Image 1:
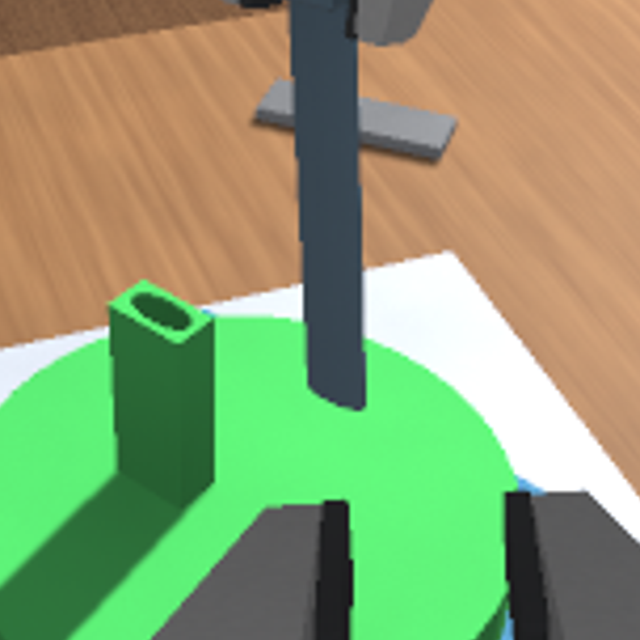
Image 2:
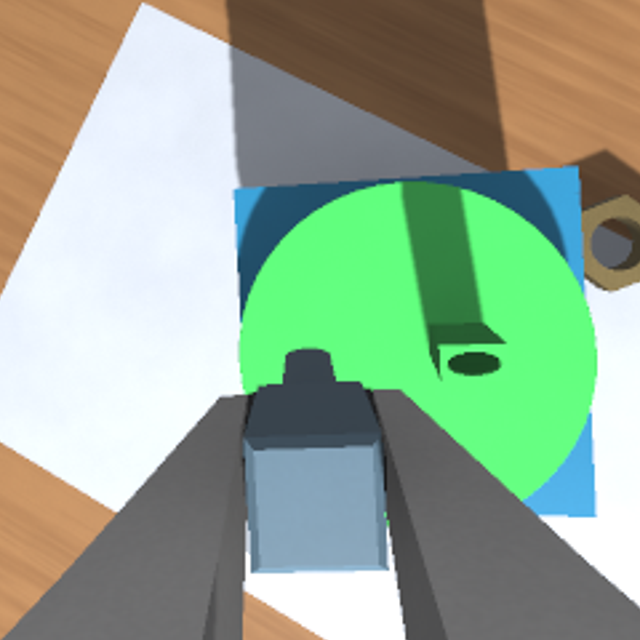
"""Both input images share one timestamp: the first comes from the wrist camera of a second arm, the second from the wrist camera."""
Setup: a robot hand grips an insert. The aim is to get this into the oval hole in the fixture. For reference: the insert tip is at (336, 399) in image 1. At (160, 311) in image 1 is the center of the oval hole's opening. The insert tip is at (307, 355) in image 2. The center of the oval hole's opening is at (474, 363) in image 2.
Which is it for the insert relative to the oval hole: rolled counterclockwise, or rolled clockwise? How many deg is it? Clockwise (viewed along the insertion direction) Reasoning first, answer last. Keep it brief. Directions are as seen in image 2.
Across its leading end, its midline runs from (289, 356) to (326, 354)
Matched to the oval hole, that would run from (289, 356) to (326, 354)
So it's rolled about 0°
Answer: 0 degrees

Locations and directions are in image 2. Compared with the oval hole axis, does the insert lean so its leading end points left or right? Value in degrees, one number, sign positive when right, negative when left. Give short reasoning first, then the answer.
Leading end at (307, 355)
50 mm back along its center line: (310, 413)
If it were straight, that would be at (276, 414)
The difference has a component of 33.9 px right
At about 6.82 px/mm, that's 33.9 / 6.82 = 5.0 mm
Its tail end leans asin(5.0 / 50) = 6° that way, so its leading end points left
Answer: -6

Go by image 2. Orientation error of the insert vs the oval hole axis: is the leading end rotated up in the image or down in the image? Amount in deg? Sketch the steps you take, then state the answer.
Leading end at (307, 355)
50 mm back along its center line: (310, 413)
If it were straight, that would be at (276, 414)
The difference has a component of 1.9 px up in the image
At about 6.82 px/mm, that's 1.9 / 6.82 = 0.3 mm
Its tail end leans asin(0.3 / 50) = 0° that way
Answer: 0 degrees

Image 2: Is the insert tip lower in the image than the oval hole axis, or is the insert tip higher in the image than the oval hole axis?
Higher

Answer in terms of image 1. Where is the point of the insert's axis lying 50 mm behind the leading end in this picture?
(323, 62)

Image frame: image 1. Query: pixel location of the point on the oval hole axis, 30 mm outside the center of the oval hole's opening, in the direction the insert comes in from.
(156, 139)

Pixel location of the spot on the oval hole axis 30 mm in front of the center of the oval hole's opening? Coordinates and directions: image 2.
(497, 394)

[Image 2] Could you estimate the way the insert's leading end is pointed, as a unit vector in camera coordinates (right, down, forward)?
[0.07, -0.01, 1.00]

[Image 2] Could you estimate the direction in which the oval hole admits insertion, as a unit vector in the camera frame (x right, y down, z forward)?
[0.17, -0.02, 0.99]

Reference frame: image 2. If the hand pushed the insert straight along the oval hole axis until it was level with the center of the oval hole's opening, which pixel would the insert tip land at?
(310, 351)

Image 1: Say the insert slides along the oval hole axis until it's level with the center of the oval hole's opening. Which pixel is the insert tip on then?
(334, 428)

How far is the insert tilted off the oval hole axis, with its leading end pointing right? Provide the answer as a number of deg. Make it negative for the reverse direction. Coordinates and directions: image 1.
+4

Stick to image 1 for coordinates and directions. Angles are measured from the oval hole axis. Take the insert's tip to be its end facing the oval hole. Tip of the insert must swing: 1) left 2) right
1
